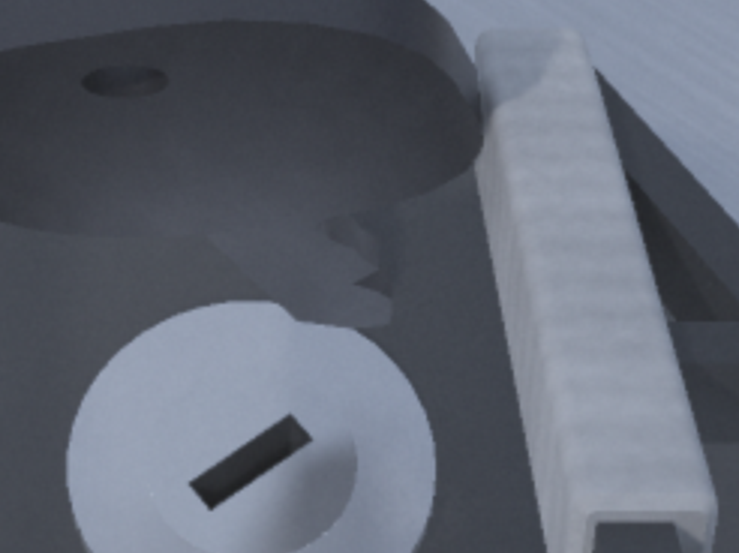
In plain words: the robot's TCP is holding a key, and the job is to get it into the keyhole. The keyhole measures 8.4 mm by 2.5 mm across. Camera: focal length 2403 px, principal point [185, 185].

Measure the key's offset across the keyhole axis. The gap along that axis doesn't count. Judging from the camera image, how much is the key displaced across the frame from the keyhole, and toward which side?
7 mm toward the right
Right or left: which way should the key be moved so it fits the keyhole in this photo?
left
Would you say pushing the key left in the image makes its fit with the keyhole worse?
No
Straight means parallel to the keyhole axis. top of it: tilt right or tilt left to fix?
right
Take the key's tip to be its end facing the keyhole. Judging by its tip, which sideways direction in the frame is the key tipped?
Right
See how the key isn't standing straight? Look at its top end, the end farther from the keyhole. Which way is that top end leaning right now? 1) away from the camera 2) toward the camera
2
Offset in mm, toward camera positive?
-6 mm
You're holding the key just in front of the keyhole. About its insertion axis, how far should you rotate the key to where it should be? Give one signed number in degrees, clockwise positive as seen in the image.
-37°
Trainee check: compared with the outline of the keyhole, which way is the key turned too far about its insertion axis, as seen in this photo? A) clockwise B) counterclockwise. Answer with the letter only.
A
